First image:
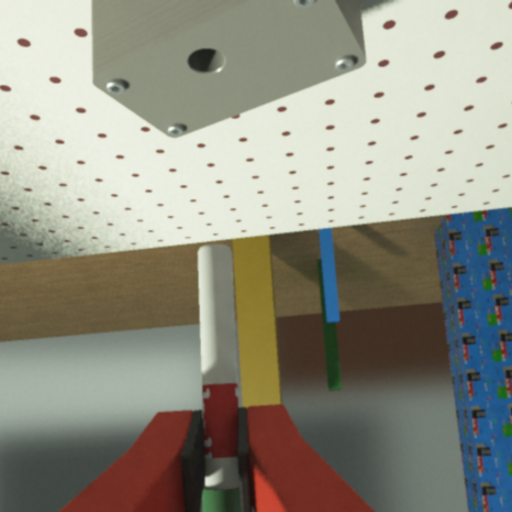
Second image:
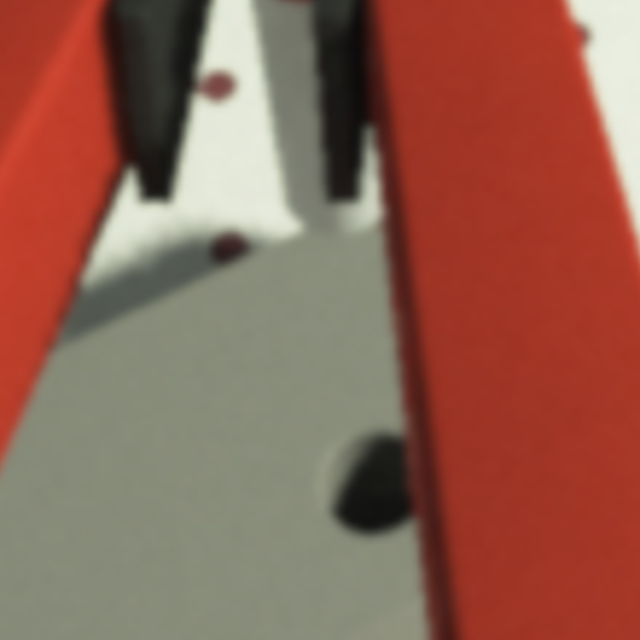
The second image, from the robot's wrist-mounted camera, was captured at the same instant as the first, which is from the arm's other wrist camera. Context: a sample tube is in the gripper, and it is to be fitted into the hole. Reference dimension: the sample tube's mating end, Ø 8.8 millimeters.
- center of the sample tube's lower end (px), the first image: (214, 249)
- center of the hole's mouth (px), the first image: (206, 61)
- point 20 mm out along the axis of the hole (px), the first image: (210, 129)
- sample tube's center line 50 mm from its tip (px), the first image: (222, 444)
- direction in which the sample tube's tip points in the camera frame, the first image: [-0.05, -0.99, 0.15]
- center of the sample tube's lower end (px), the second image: (338, 190)
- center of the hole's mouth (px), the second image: (374, 481)
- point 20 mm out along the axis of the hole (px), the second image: (357, 392)
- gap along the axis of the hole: 52.1 mm
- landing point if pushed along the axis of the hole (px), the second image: (383, 452)
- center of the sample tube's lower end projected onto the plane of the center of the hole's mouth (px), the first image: (205, 68)
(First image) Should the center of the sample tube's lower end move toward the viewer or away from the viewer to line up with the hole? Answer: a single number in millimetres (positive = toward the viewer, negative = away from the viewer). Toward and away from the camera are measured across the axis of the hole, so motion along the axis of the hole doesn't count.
2.9
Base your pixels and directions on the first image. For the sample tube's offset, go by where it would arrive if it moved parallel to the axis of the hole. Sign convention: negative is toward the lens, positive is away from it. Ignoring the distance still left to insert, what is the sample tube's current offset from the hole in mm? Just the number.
2.9
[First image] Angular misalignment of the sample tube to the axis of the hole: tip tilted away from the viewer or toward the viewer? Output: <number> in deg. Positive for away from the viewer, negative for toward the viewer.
-1
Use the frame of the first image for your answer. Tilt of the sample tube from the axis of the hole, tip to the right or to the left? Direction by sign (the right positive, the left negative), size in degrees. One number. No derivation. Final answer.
1
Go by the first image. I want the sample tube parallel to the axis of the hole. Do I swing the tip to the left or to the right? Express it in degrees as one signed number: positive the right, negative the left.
-1
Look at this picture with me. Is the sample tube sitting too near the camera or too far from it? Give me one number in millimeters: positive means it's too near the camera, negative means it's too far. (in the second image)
-2.6 mm
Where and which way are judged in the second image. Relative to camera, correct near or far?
Near
